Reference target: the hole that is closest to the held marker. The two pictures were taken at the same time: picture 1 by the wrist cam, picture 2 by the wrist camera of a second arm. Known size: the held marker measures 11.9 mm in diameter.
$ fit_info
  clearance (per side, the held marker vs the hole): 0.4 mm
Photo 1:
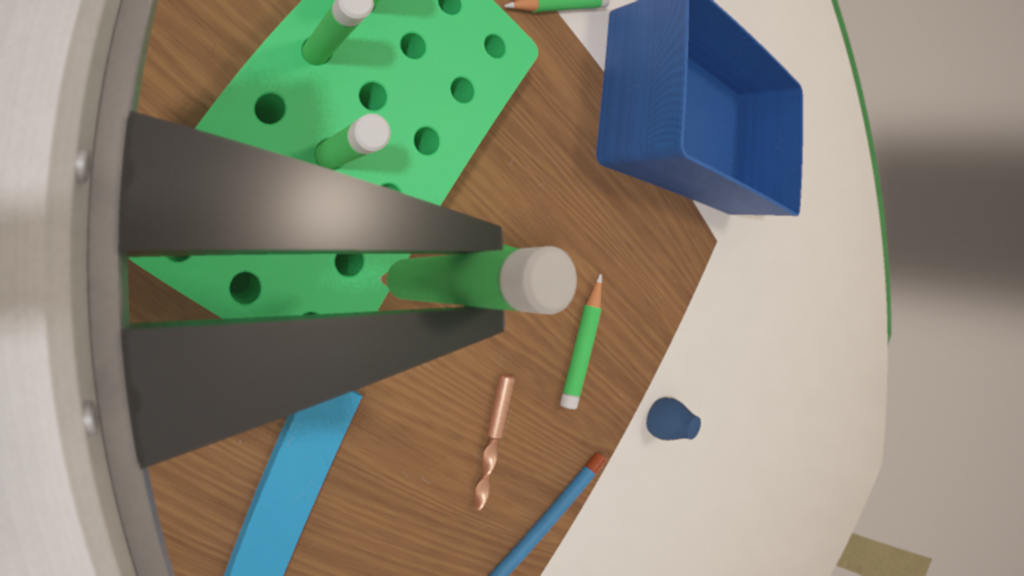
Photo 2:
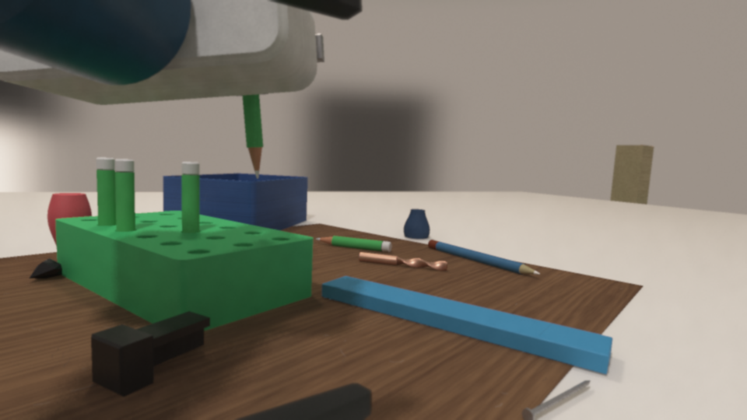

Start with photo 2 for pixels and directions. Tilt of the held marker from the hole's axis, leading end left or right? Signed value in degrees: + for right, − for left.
5

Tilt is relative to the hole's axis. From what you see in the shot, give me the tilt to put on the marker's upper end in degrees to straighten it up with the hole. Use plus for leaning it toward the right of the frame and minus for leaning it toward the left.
5°

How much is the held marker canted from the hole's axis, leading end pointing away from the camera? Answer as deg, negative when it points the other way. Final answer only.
0

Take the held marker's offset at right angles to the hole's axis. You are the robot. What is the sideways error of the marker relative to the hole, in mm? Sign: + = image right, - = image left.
+3 mm

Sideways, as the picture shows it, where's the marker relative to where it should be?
Too far right

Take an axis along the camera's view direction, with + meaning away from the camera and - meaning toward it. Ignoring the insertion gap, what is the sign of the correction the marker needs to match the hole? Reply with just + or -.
+

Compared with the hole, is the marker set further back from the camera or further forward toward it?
Further forward
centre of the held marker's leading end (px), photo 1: [380, 279]
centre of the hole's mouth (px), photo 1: [349, 261]
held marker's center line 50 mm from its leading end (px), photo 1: [446, 279]
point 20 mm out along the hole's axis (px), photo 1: [365, 264]
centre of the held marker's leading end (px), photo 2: [257, 178]
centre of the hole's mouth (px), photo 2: [252, 232]
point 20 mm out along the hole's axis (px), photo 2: [253, 206]
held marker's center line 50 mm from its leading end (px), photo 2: [251, 108]
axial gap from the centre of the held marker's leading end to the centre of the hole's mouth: 41 mm
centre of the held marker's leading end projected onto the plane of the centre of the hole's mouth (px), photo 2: [256, 233]
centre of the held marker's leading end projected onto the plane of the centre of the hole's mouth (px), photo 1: [345, 270]

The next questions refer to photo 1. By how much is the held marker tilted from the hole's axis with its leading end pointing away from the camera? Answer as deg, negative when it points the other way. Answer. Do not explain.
3

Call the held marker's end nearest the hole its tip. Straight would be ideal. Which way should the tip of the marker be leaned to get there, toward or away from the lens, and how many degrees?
Toward the lens, 3°
